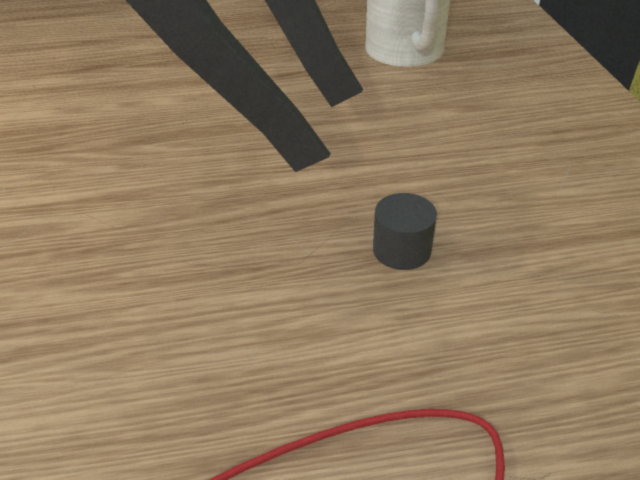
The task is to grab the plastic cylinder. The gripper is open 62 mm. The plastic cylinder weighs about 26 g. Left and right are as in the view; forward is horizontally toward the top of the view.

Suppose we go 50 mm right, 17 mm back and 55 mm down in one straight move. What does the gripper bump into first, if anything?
Nothing
